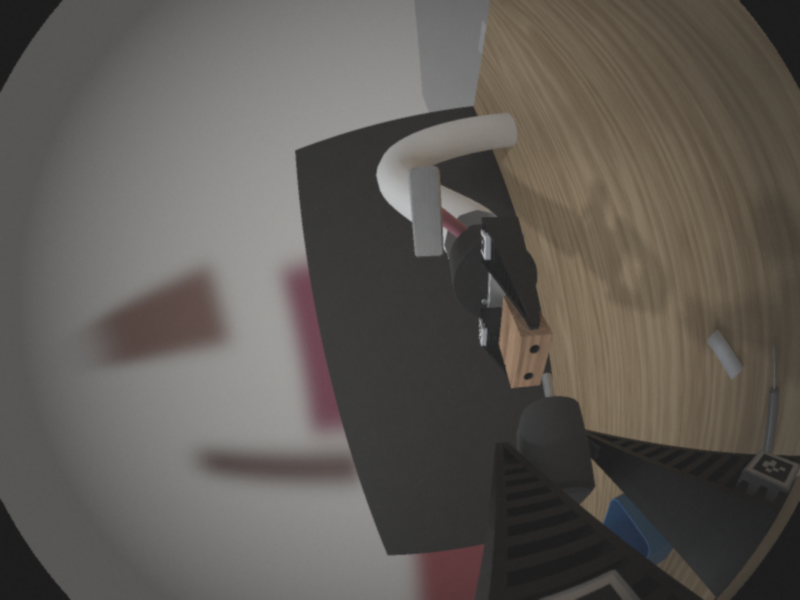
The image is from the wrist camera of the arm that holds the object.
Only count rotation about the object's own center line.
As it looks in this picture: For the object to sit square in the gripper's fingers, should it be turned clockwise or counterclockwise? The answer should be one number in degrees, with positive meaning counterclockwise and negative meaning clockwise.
-11
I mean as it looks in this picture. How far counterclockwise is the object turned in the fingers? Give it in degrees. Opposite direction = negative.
11
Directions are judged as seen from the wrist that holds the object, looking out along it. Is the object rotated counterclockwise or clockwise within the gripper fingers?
Counterclockwise
